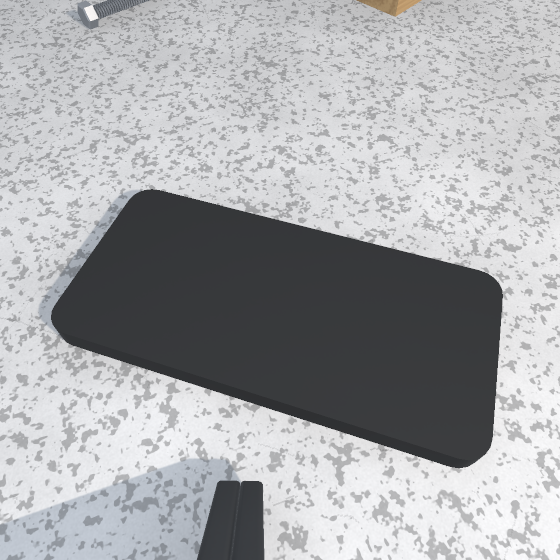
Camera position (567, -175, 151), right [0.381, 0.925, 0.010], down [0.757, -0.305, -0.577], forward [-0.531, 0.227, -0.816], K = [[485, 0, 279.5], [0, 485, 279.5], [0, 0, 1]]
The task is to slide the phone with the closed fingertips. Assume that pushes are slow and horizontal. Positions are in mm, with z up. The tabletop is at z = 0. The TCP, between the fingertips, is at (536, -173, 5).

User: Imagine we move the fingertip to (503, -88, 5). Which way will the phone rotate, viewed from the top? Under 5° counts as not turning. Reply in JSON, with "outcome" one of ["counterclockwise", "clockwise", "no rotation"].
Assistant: {"outcome": "counterclockwise"}

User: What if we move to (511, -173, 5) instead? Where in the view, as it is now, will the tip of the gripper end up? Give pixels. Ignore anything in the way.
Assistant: (213, 416)

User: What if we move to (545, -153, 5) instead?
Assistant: (318, 497)
